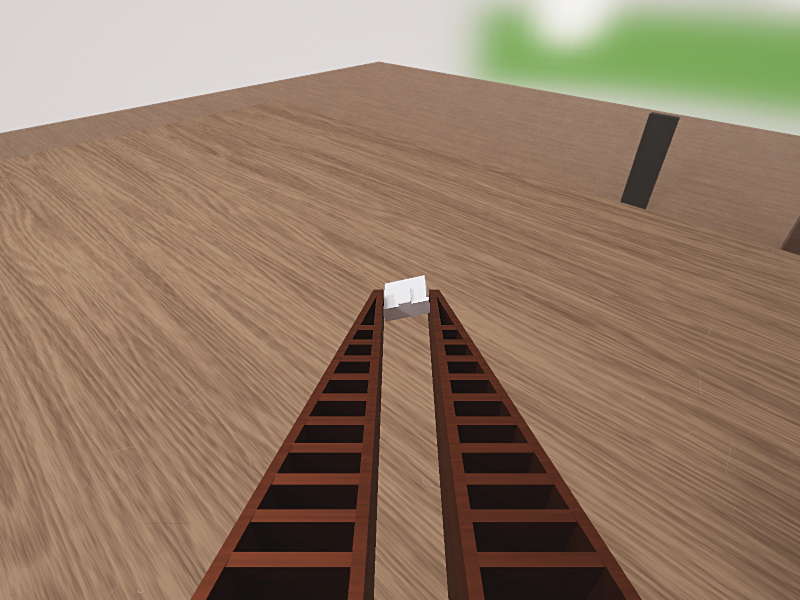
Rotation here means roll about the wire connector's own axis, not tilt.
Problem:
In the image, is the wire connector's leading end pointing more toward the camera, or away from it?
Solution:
away

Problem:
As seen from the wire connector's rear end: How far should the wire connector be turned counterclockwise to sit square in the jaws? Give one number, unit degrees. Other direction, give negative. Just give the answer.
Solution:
-14

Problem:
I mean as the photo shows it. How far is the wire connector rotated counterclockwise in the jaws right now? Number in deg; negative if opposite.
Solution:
14
